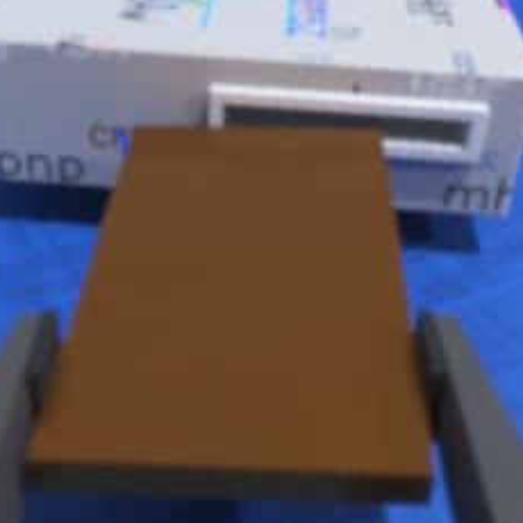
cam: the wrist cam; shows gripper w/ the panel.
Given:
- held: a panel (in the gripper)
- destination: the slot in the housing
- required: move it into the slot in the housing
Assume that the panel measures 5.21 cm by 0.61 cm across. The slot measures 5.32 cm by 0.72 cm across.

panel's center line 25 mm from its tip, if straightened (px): (249, 201)
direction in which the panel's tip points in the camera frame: [0.05, -0.55, 0.83]
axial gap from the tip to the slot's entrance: 4 mm
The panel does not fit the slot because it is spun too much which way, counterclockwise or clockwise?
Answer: counterclockwise
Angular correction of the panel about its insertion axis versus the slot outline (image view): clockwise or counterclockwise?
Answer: clockwise
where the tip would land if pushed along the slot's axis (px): (258, 131)
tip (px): (257, 139)
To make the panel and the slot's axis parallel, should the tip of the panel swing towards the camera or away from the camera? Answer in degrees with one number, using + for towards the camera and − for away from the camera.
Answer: 0
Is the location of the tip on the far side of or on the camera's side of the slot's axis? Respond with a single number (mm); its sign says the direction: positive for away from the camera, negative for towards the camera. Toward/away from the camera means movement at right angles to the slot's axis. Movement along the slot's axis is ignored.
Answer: 2
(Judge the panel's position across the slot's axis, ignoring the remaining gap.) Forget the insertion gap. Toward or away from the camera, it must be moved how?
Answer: Toward the camera
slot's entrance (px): (345, 127)
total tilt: 1°
